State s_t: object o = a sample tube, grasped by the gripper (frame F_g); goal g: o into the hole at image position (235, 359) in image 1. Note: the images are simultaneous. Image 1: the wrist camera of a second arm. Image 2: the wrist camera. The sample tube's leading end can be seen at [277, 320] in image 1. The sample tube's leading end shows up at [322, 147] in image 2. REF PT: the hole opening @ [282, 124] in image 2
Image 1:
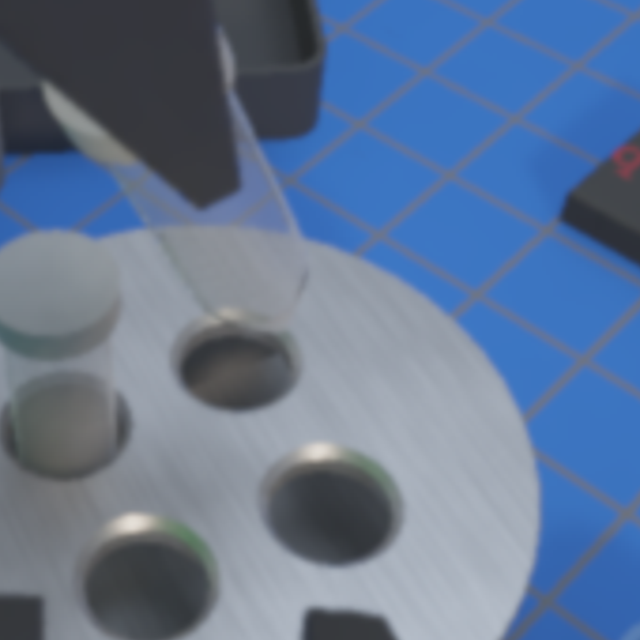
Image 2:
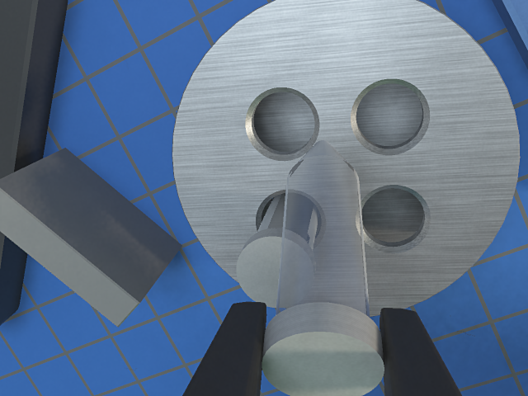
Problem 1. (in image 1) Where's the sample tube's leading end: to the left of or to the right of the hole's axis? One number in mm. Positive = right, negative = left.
+7.5

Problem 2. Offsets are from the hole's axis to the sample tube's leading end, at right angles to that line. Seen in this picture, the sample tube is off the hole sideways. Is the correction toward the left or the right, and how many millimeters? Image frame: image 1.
Toward the left, 7.5 mm

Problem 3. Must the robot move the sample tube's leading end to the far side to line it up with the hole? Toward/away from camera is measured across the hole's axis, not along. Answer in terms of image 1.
yes

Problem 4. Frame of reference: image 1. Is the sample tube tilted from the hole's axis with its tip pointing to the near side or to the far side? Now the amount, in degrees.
13° to the far side

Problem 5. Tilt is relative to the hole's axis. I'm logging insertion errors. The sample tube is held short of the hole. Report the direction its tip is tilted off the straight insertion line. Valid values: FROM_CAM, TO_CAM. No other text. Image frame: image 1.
FROM_CAM

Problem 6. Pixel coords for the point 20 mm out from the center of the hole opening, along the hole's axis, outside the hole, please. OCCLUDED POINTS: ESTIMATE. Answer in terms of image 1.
[239, 299]

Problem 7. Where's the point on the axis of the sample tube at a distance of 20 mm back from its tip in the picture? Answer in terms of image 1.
[248, 269]

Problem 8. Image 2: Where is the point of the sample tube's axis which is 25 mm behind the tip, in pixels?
[322, 196]

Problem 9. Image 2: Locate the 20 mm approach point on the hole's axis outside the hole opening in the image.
[274, 136]

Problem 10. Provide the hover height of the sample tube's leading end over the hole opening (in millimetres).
33.2

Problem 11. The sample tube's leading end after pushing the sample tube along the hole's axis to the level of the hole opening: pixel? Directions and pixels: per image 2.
[327, 126]

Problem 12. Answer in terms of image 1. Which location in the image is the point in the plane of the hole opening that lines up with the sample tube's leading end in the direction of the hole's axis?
[266, 422]

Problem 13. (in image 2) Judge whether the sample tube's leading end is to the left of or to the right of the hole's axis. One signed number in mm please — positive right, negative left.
+17.3
